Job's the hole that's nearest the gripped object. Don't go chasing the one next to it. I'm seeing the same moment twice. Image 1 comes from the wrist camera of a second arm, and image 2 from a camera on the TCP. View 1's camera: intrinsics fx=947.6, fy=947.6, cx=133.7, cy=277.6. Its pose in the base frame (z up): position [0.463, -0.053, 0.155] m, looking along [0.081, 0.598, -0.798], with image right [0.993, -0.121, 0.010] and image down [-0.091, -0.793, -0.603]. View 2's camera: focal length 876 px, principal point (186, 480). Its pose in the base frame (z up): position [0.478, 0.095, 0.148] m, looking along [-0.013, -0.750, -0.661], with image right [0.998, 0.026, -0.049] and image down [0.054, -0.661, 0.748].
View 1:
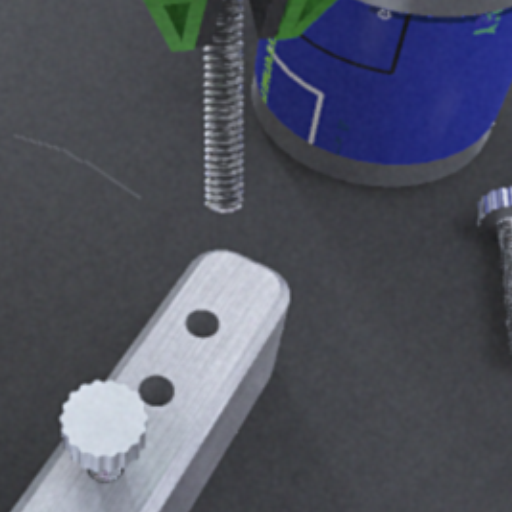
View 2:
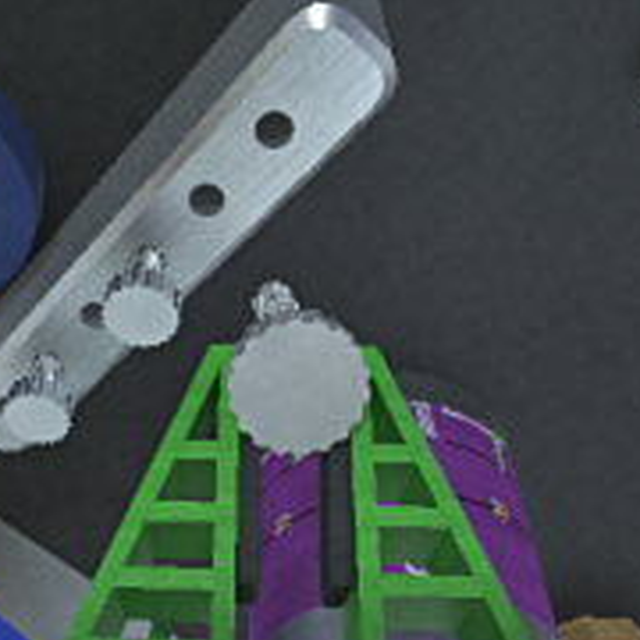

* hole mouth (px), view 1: (202, 323)
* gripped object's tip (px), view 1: (224, 205)
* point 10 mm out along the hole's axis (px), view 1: (206, 287)
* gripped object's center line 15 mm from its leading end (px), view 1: (223, 96)
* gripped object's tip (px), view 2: (274, 301)
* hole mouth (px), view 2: (274, 130)
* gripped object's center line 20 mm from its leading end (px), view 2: (285, 340)
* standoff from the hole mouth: 34.7 mm
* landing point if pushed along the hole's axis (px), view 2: (270, 159)
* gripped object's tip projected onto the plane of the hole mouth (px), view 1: (206, 346)

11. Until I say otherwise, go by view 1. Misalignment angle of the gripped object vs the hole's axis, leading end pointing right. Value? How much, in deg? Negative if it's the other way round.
+7

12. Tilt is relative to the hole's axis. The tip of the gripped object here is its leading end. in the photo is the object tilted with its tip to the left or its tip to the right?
right

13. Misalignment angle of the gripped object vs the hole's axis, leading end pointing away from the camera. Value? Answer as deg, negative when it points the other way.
-25

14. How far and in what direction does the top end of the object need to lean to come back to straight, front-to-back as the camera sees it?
25° toward the camera

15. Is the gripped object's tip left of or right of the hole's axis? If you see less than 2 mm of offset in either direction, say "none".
none

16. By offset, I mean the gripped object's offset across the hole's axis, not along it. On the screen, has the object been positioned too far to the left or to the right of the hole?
It has been positioned too far to the right.

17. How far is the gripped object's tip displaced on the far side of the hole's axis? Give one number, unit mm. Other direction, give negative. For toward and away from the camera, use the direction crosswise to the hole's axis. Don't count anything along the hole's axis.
-4.4

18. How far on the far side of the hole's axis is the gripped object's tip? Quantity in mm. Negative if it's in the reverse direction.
-4.4
